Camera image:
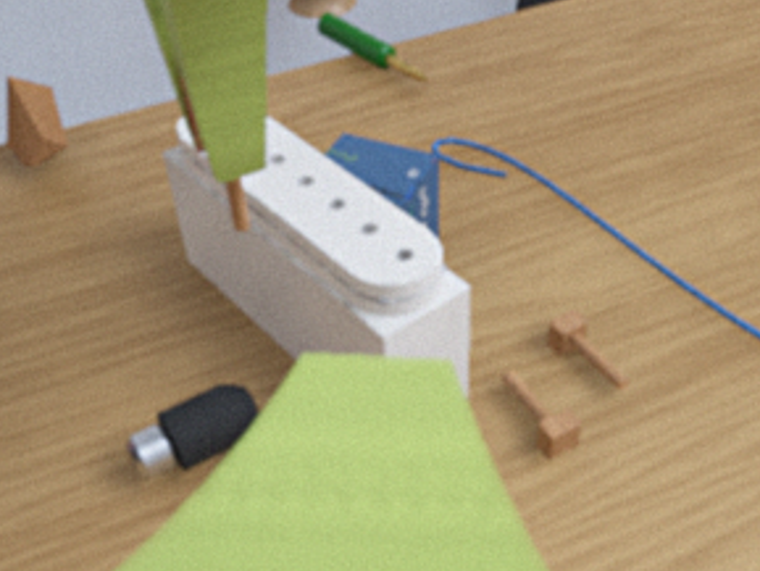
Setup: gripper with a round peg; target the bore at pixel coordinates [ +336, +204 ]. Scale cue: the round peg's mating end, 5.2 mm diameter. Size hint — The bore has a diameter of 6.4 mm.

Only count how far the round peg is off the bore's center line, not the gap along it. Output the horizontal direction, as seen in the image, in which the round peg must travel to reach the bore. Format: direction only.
right

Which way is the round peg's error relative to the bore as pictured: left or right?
Left

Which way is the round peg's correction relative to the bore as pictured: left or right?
Right

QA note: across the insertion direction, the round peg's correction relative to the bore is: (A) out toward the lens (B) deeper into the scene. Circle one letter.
B

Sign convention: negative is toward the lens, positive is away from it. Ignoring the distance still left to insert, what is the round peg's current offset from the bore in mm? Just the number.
-21.4
